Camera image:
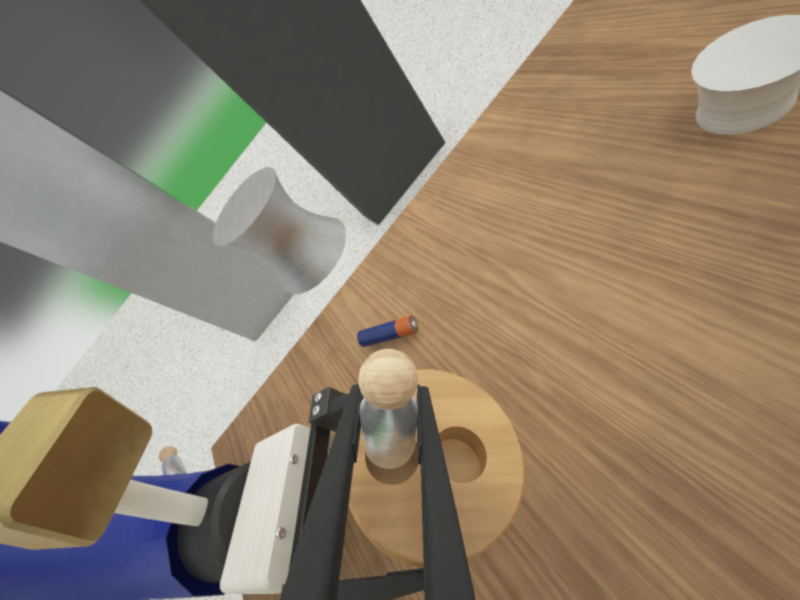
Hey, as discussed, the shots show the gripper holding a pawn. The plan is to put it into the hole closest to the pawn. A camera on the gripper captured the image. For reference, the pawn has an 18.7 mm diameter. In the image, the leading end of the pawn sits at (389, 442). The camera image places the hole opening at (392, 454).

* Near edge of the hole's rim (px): (392, 484)
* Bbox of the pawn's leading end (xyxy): [365, 420, 413, 467]
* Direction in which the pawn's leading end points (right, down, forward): [-0.01, 0.72, 0.69]
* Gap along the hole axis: 8.3 mm
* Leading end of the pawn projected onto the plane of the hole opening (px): (389, 450)
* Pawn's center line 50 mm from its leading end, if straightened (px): (388, 372)
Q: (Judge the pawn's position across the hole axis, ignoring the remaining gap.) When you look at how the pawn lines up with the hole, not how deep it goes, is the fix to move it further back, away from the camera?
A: No
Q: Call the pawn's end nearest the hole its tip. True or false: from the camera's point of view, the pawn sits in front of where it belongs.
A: False
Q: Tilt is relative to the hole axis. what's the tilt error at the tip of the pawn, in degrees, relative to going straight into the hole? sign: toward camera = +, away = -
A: +4°
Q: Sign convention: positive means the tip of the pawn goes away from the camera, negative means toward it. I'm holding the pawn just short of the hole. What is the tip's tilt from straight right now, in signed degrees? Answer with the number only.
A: -4
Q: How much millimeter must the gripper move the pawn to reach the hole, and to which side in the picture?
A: 1.0 mm to the right
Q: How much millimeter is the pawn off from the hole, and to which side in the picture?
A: 1.0 mm to the left
